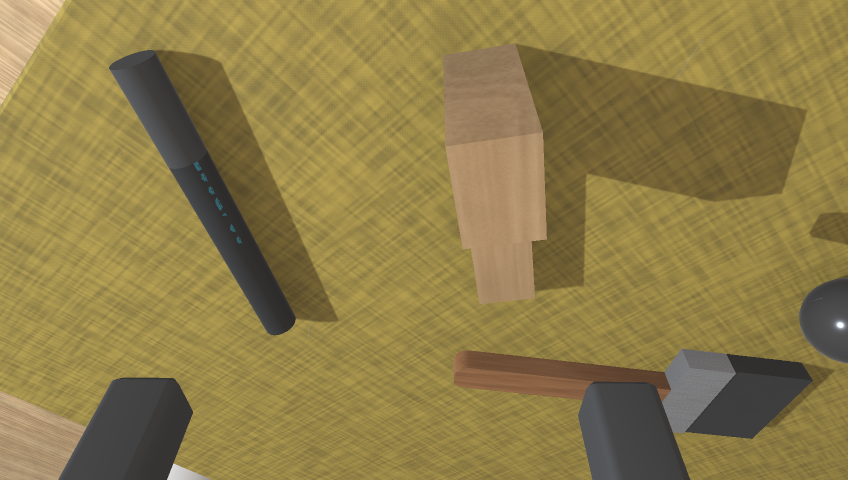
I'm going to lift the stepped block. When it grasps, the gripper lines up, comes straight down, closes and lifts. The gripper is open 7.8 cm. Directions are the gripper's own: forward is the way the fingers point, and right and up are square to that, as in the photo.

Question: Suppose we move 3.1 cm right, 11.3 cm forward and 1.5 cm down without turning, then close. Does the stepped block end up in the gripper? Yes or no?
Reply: Yes

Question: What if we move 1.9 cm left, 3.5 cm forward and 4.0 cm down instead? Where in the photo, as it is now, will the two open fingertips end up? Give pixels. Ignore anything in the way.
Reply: [207, 367] and [469, 369]

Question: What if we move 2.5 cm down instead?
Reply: [221, 456] and [560, 460]

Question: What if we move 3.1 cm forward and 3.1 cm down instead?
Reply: [260, 360] and [537, 362]

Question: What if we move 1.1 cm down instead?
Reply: [204, 423] and [570, 427]

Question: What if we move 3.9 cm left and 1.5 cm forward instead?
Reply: [39, 334] and [389, 336]

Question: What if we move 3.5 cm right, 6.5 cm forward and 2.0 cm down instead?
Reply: [391, 252] and [640, 254]

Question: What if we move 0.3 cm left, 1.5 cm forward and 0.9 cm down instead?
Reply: [210, 359] and [548, 362]
